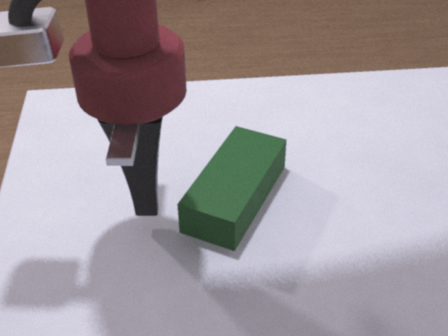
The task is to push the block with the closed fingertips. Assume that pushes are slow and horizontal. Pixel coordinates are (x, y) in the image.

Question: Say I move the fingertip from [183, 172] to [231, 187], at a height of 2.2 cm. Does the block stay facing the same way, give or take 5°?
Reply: No.
